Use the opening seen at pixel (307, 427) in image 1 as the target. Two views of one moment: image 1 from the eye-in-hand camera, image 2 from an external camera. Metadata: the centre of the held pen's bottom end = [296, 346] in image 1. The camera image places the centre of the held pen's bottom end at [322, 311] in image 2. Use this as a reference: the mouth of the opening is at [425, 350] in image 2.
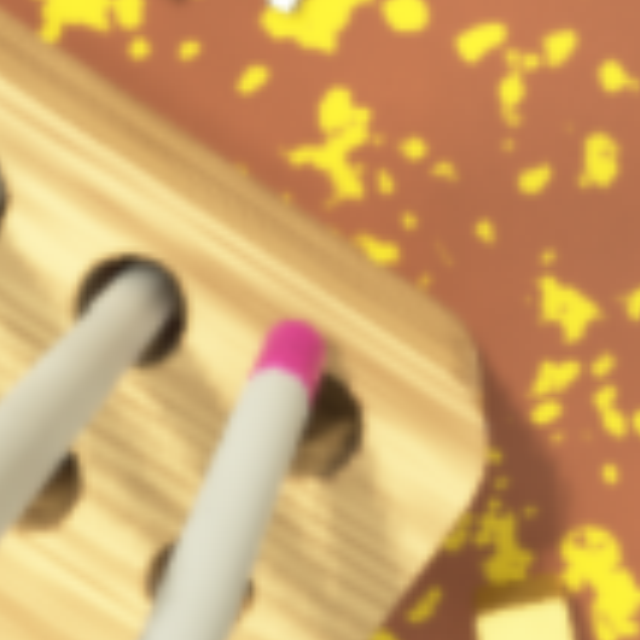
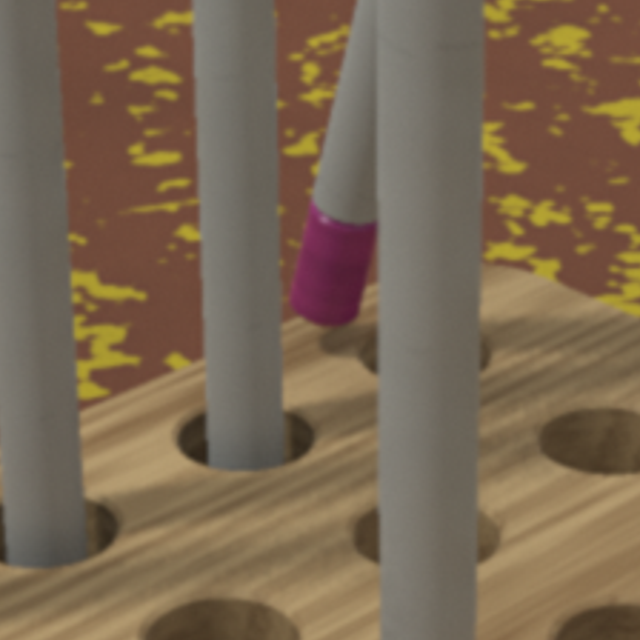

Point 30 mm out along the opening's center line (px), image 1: [288, 494]
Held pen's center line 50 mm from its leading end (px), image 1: [214, 560]
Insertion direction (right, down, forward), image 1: [0.09, -0.35, 0.93]
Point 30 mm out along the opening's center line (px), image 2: [426, 101]
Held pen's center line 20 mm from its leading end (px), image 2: [358, 162]
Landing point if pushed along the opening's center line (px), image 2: [323, 344]
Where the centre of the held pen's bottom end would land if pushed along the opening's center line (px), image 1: [298, 339]

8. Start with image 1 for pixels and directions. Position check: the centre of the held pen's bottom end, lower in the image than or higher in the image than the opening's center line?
Higher

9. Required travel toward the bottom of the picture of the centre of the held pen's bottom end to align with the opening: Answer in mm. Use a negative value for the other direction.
11

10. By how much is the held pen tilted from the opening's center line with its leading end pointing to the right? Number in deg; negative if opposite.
5

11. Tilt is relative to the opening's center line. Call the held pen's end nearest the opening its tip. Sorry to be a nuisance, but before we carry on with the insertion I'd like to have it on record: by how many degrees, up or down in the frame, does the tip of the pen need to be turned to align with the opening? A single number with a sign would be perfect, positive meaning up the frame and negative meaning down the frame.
-14°
